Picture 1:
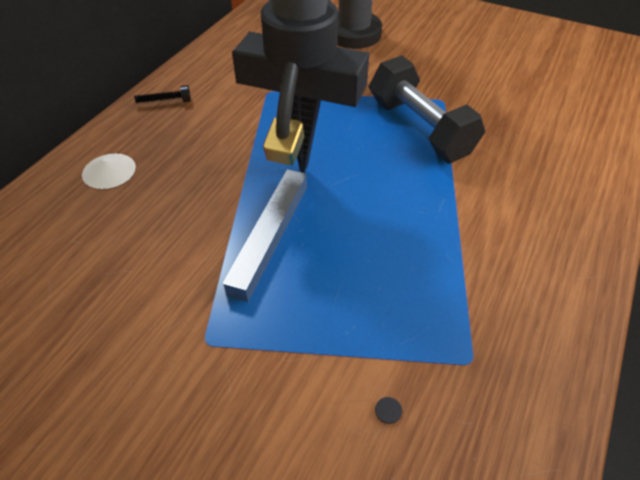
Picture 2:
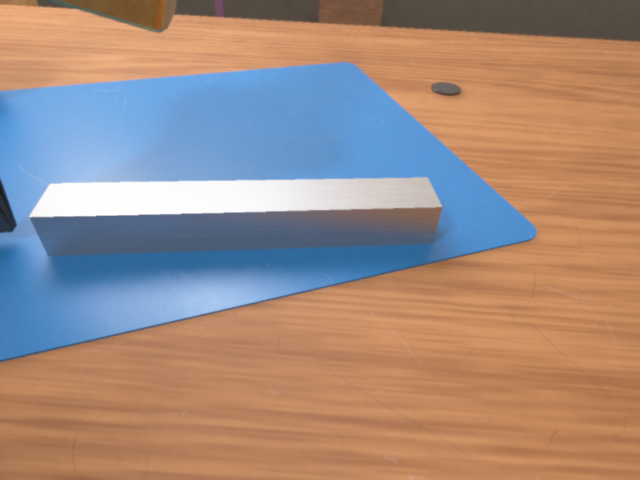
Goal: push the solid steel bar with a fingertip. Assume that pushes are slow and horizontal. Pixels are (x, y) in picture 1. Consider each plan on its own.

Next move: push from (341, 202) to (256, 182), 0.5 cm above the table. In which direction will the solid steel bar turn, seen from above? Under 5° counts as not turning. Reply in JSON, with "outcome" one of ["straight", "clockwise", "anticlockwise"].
{"outcome": "anticlockwise"}

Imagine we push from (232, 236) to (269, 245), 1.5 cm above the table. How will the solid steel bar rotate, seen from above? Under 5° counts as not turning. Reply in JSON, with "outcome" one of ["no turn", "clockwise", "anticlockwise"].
{"outcome": "anticlockwise"}

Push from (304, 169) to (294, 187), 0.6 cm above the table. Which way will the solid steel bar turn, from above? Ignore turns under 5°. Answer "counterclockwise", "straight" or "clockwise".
straight

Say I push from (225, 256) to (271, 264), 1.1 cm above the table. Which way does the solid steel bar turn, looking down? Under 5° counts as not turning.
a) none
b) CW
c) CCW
c

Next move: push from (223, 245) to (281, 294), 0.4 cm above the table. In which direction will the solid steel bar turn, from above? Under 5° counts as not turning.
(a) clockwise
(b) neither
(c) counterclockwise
c

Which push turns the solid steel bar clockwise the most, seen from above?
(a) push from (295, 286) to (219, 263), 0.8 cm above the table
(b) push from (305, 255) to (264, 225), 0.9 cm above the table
(a)
